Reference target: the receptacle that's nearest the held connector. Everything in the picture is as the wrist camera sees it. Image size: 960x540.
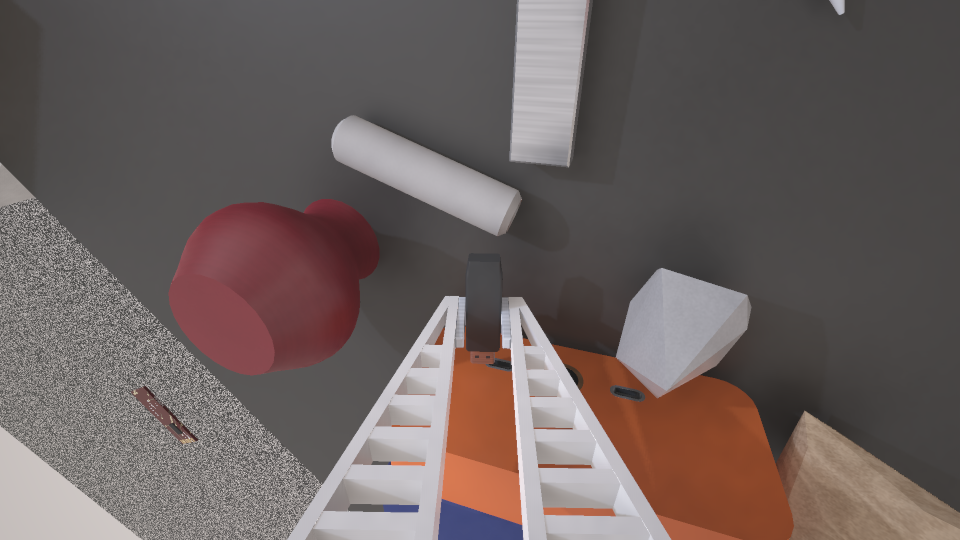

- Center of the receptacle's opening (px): (500, 364)
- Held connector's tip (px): (482, 361)
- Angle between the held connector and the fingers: 91 degrees
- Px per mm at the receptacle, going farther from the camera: 2.0
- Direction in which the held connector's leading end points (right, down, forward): [-0.01, 0.86, 0.51]
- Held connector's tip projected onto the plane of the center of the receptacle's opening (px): (482, 369)
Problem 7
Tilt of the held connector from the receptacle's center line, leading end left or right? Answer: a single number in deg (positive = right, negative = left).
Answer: 0
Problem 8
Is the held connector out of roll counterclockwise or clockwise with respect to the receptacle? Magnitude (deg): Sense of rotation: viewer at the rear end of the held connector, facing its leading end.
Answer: 17 degrees counterclockwise
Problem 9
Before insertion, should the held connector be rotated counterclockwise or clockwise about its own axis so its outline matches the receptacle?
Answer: Clockwise
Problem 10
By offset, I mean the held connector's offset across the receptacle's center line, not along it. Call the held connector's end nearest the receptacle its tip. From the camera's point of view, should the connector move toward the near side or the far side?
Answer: Toward the far side.
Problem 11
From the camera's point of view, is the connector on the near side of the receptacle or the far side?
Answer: The near side.
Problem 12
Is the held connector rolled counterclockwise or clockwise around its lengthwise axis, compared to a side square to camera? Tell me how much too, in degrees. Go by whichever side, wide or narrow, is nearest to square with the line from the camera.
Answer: 0 degrees
